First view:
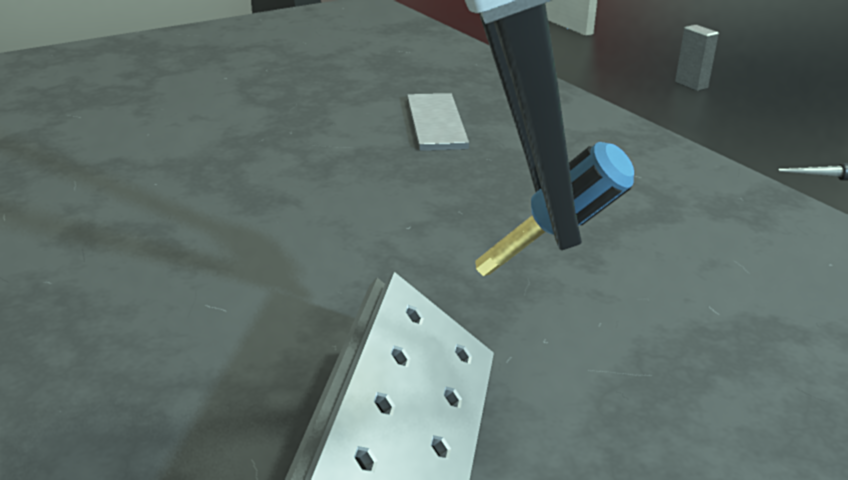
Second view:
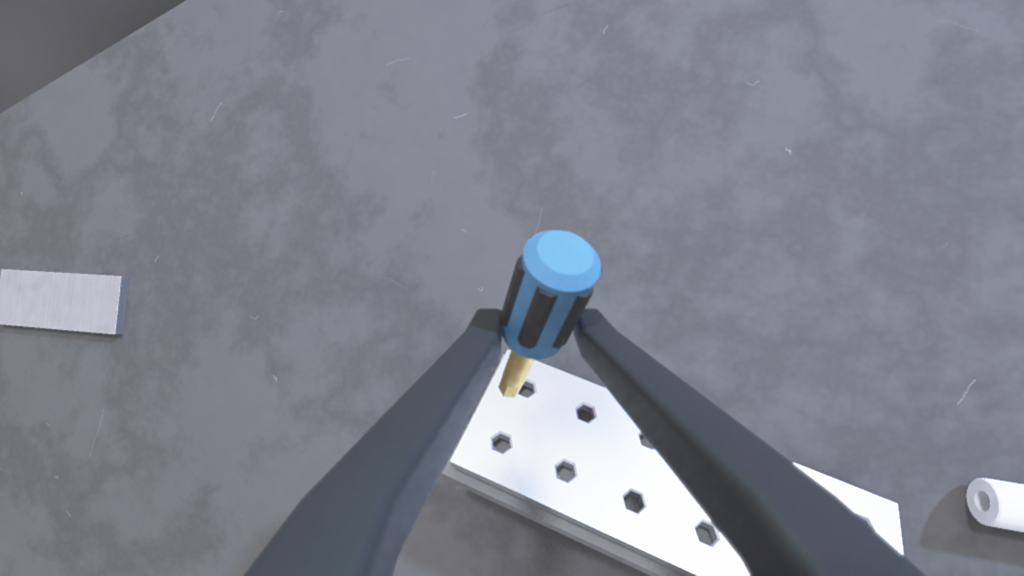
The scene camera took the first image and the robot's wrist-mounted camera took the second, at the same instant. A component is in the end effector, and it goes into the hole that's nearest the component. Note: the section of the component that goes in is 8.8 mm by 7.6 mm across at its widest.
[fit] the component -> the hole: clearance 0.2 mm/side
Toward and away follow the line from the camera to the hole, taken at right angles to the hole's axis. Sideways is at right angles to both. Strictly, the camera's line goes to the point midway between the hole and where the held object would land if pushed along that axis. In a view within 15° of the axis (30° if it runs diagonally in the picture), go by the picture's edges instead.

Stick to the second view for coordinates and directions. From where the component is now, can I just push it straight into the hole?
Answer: No. Tilt the component's back end 7 degrees left, pivoting on its leading end. Twist it 23 degrees clockwise, as seen from its back end. Shift the component 4.9 mm towards the camera. Then push it straight in.
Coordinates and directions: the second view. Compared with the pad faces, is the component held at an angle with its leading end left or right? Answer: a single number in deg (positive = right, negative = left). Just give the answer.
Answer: -11
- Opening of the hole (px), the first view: [414, 314]
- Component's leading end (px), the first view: [481, 268]
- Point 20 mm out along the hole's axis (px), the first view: [443, 289]
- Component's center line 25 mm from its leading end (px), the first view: [520, 238]
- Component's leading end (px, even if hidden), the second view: [508, 388]
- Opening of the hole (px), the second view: [501, 442]
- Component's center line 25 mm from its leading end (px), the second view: [521, 357]
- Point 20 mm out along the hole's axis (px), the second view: [504, 422]
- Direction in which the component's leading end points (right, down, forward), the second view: [-0.19, 0.60, 0.78]
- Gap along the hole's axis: 40.1 mm
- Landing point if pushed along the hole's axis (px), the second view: [503, 431]
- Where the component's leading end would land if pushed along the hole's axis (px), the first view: [423, 319]
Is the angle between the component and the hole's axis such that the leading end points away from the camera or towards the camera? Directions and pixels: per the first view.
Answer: Away
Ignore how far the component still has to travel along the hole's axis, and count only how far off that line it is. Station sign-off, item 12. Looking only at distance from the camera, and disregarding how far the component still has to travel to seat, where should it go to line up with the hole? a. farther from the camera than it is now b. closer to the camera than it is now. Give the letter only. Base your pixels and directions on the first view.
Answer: b
